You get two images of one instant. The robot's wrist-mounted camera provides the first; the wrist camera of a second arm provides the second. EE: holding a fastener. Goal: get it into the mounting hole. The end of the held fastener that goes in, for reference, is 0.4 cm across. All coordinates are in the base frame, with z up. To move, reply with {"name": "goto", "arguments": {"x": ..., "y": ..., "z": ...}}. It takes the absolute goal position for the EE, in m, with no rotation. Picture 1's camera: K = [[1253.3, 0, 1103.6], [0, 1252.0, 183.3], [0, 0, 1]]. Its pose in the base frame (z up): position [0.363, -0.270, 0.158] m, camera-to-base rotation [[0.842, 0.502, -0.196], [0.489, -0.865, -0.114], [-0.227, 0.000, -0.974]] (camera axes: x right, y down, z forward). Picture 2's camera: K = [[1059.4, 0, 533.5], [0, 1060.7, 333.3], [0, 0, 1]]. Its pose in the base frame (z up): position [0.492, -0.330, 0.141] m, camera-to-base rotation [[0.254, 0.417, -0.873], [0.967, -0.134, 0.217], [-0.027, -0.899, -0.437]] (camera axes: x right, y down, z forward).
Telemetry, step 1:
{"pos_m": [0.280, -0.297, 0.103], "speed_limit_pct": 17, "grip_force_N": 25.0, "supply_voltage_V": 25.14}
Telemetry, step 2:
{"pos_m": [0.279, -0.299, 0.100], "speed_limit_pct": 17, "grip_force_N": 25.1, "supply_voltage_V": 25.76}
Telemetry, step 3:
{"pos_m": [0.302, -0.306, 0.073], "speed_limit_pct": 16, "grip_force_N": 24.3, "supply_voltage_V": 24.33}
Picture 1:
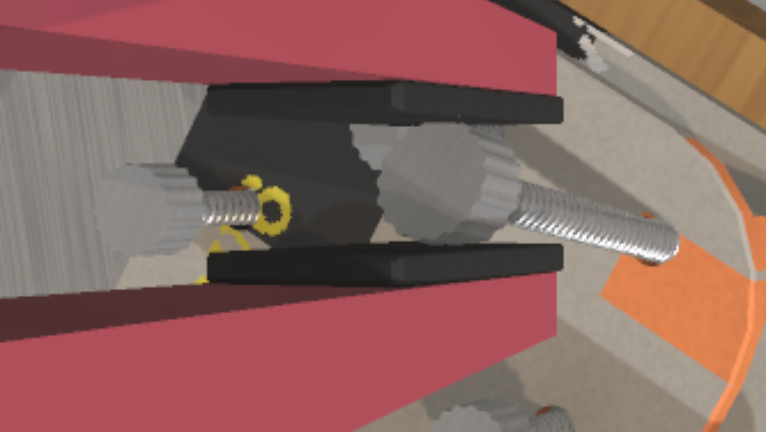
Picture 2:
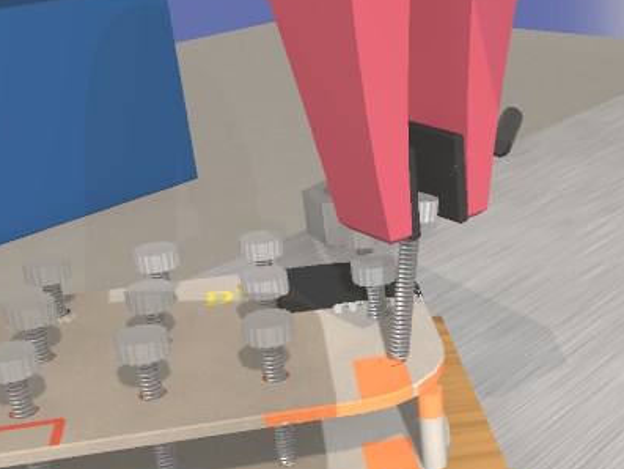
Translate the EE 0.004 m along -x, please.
{"name": "goto", "arguments": {"x": 0.298, "y": -0.306, "z": 0.073}}

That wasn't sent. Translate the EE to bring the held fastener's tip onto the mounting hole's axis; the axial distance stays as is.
{"name": "goto", "arguments": {"x": 0.300, "y": -0.307, "z": 0.073}}

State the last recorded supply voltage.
24.33 V
